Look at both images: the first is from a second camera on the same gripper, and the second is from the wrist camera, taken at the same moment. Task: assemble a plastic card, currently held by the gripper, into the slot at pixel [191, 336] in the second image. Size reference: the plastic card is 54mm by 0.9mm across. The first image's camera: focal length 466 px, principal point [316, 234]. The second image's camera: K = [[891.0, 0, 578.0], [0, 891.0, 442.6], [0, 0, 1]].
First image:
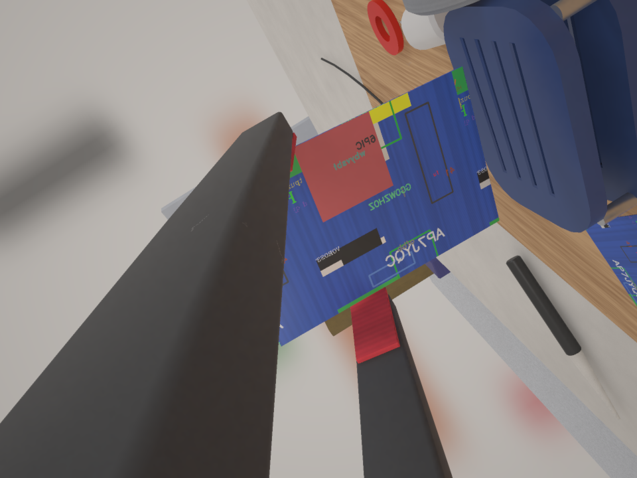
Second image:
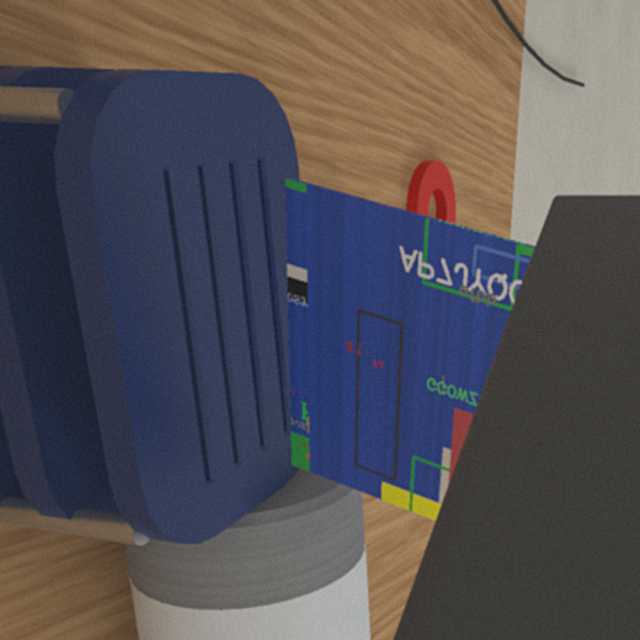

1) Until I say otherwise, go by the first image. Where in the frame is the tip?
[481, 148]

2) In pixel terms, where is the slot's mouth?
[534, 126]

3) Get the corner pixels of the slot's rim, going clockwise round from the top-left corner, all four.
[510, 47], [514, 47], [553, 194], [550, 192]

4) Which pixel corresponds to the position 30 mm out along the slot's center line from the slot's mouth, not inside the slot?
[452, 177]

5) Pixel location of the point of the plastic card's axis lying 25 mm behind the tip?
[418, 182]

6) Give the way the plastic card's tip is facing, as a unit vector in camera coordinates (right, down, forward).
[0.87, -0.46, 0.20]

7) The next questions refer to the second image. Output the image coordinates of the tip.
[289, 332]

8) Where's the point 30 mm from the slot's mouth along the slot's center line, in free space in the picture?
[350, 352]

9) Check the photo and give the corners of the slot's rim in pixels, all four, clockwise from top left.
[166, 175], [172, 175], [212, 475], [207, 479]

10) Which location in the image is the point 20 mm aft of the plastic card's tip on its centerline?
[386, 365]

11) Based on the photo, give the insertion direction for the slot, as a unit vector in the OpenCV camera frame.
[-0.97, -0.11, 0.22]

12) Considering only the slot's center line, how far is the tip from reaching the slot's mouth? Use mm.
15 mm

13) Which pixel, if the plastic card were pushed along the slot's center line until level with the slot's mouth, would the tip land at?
[213, 325]

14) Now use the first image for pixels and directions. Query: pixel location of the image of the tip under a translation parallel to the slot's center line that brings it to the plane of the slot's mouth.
[521, 123]

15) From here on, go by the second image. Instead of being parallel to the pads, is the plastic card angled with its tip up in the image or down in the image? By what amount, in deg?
9° up

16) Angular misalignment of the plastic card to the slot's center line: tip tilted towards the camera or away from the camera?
away

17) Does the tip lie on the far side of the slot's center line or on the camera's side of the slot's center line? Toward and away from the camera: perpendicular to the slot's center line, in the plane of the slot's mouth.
far side

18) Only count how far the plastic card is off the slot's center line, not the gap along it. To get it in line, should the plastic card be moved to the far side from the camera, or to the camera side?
To the camera side, 6 mm.

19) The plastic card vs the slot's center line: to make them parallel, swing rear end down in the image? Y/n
no

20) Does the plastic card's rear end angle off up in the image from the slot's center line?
no

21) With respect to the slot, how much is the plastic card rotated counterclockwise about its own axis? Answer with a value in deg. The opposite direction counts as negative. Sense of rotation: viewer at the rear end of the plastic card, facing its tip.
6

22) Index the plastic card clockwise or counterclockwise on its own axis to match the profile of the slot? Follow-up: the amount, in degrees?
6° clockwise
